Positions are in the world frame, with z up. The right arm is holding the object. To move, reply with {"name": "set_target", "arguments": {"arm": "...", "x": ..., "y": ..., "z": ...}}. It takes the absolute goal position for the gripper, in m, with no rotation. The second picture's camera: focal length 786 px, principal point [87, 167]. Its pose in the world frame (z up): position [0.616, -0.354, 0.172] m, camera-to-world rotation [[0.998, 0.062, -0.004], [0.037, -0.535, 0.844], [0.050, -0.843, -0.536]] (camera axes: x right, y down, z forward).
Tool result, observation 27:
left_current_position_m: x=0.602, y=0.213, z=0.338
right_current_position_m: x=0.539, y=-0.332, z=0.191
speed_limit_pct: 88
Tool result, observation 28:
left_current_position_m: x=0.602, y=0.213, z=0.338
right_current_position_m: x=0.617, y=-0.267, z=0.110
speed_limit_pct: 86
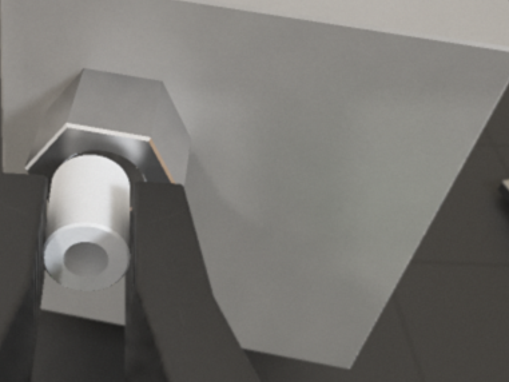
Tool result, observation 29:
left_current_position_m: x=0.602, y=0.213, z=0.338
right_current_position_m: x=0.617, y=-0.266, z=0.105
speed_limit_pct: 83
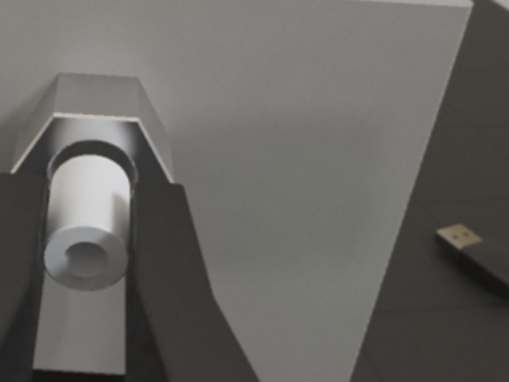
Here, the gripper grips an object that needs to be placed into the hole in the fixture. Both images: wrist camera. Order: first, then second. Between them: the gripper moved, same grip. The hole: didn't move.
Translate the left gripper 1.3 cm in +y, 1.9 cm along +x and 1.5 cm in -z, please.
{"name": "set_target", "arguments": {"arm": "left", "x": 0.621, "y": 0.226, "z": 0.323}}

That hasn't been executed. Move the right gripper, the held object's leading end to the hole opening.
{"name": "set_target", "arguments": {"arm": "right", "x": 0.617, "y": -0.264, "z": 0.105}}
